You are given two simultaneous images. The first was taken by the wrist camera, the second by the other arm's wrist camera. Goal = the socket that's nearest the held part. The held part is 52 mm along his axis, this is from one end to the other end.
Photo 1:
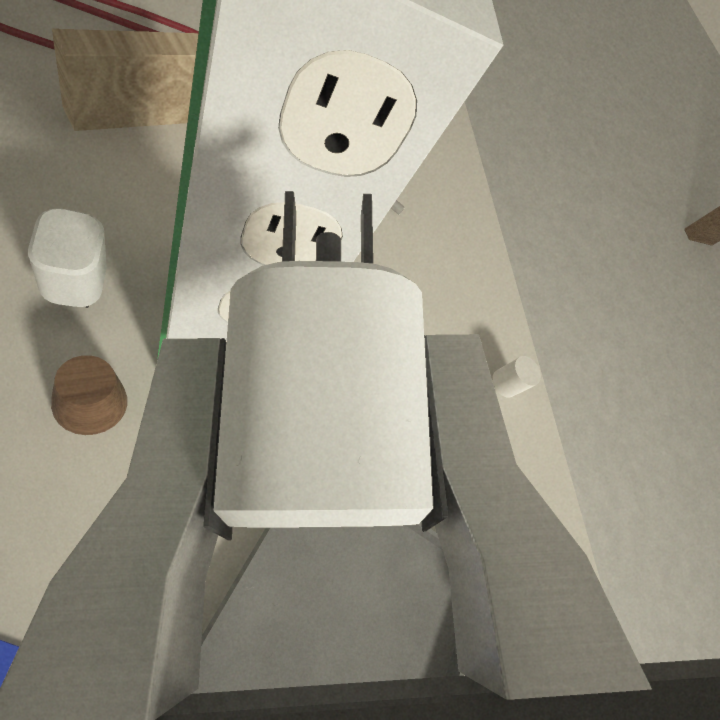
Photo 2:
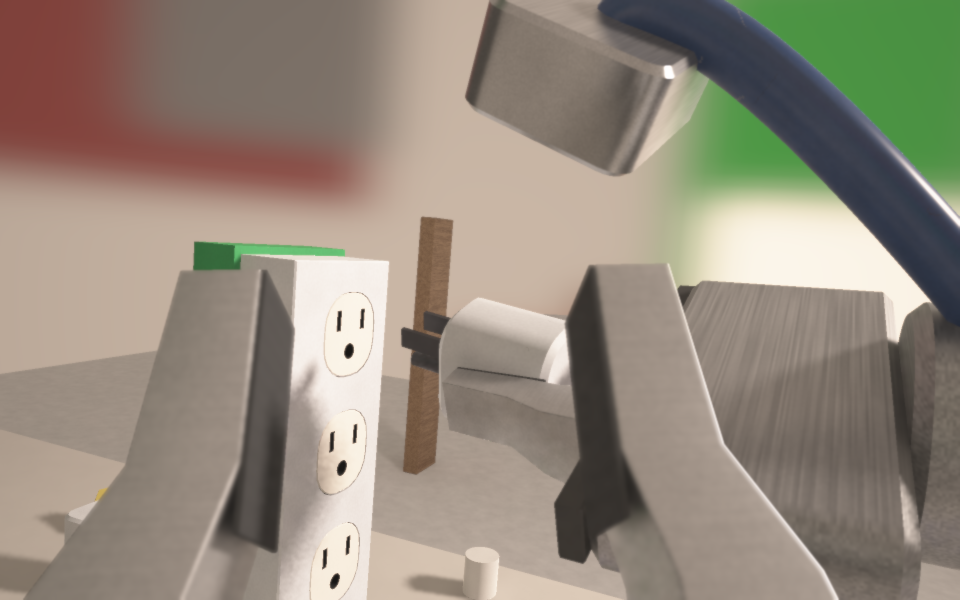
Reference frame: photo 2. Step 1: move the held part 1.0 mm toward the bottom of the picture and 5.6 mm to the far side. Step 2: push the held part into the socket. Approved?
No. Swing the held part's back end 7° toward the top of the picture and 3° to the near side, pivoting on its tip. Turn it 20° clockwise, as seen from its back end. Then make that move, and push it straight in.
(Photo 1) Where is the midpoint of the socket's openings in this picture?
(346, 122)
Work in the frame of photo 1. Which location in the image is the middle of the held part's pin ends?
(328, 219)
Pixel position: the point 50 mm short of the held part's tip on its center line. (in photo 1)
(325, 511)
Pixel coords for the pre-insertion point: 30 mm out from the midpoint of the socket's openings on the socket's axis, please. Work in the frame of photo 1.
(351, 235)
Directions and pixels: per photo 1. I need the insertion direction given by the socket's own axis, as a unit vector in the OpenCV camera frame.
[-0.04, -0.91, 0.41]
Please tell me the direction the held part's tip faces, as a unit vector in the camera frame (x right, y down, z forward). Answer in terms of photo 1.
[-0.01, -0.96, 0.29]
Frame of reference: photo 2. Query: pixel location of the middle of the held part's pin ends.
(413, 341)
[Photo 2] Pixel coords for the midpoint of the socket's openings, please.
(350, 334)
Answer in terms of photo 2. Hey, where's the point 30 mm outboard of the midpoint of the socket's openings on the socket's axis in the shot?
(423, 346)
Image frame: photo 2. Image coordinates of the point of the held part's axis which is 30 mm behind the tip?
(496, 368)
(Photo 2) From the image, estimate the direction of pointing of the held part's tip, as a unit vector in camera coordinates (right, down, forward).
[-0.88, -0.24, 0.42]
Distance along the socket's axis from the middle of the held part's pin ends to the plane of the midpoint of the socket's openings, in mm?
29.5 mm
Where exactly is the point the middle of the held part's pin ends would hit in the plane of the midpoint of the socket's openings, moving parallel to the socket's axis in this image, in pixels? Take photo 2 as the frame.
(340, 329)
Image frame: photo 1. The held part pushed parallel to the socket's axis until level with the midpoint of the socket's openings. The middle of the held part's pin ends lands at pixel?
(326, 105)
